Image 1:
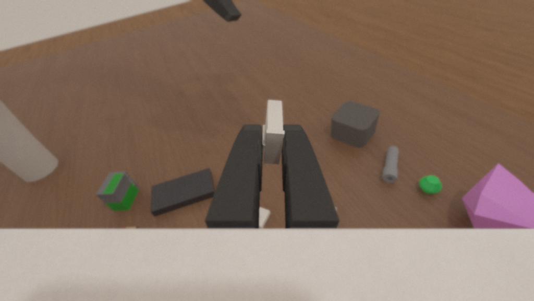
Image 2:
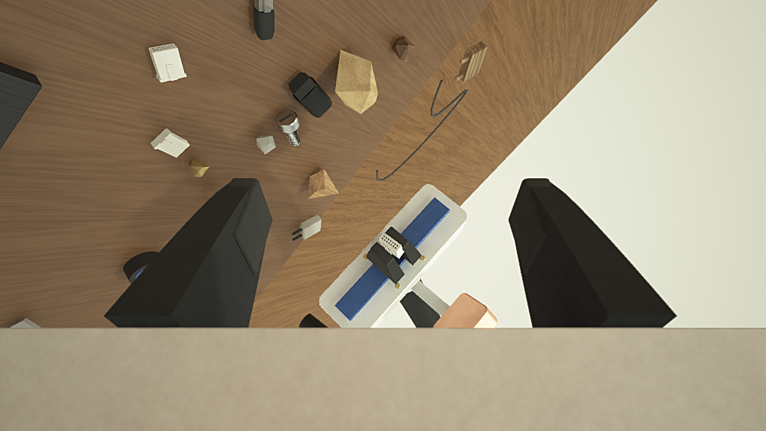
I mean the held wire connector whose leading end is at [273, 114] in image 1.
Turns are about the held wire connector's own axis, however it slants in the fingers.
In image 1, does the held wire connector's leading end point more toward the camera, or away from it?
away
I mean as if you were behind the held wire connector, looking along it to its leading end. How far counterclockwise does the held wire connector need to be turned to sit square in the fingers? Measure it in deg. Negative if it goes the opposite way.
5
